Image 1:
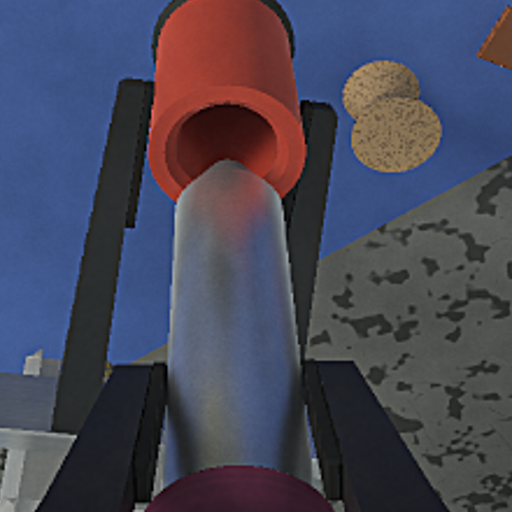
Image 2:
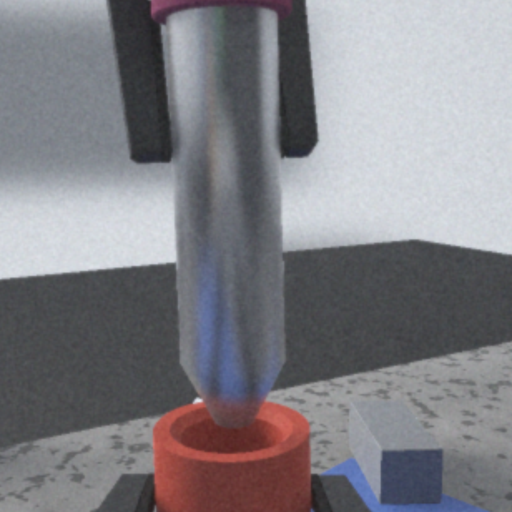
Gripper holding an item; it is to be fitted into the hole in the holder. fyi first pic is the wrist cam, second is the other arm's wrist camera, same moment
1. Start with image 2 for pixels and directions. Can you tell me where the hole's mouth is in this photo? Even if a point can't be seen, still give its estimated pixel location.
(231, 426)
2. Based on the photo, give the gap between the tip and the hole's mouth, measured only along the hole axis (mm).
2.8 mm
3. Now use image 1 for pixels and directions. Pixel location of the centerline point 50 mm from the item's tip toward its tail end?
(234, 365)
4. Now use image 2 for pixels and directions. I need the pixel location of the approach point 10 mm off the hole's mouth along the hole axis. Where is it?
(229, 379)
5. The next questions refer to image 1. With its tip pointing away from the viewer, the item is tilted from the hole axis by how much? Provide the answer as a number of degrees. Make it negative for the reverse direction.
-0.1
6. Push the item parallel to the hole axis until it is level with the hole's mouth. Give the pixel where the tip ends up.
(227, 168)
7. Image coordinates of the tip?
(227, 176)
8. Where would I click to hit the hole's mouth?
(226, 153)
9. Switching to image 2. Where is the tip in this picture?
(234, 420)
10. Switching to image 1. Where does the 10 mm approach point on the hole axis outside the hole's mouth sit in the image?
(227, 183)
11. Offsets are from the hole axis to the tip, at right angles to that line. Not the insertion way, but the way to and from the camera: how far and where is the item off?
3.5 mm too far from the camera
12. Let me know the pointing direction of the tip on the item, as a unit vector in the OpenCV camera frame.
[0.02, -0.45, 0.89]
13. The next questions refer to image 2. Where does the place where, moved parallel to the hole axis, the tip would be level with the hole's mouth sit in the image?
(235, 433)
